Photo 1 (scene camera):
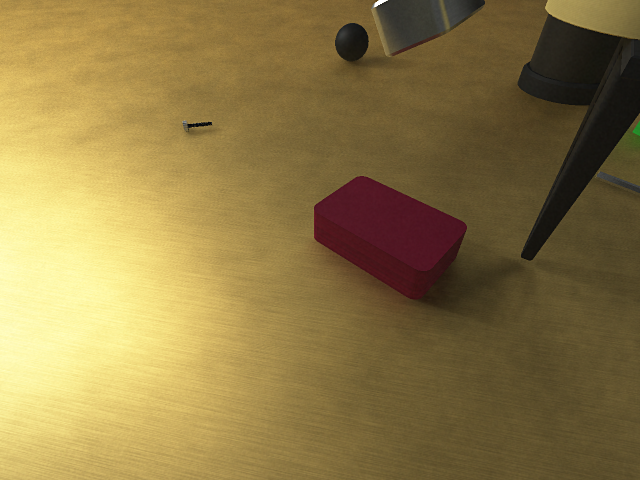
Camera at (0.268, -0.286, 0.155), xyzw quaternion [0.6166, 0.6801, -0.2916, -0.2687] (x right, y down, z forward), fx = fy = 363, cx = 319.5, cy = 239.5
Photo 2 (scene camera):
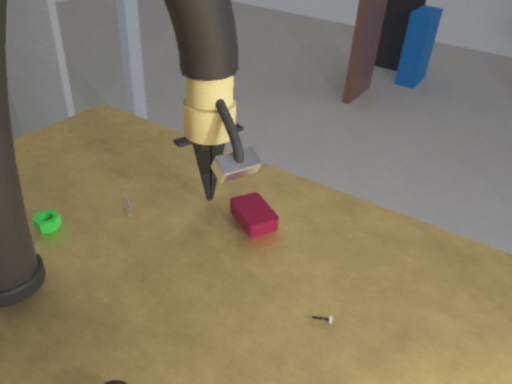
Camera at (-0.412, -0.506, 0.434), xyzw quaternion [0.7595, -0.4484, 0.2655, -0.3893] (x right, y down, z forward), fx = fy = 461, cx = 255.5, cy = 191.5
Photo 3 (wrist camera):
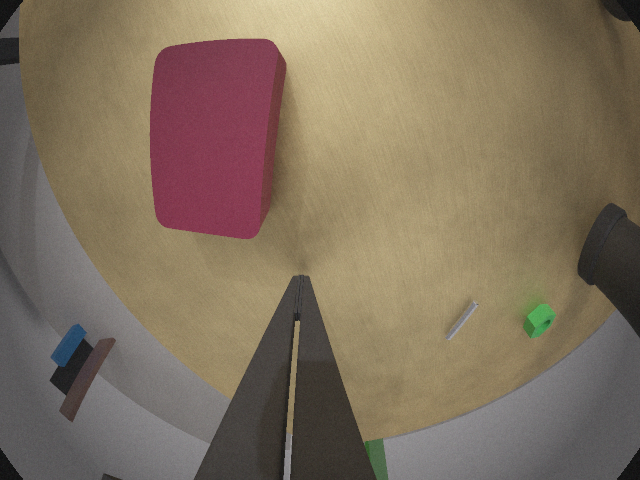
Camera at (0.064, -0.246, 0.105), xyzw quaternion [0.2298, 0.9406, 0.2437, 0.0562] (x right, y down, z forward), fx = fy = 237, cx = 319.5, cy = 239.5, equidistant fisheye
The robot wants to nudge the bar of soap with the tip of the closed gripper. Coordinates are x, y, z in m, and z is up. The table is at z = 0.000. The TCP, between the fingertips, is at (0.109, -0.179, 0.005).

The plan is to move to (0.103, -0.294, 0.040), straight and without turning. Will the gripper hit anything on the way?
Yes

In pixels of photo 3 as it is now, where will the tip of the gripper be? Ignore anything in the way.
(138, 68)

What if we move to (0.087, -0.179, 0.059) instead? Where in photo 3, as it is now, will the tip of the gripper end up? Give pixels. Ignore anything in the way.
(349, 351)

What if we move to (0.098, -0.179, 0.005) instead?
(319, 271)
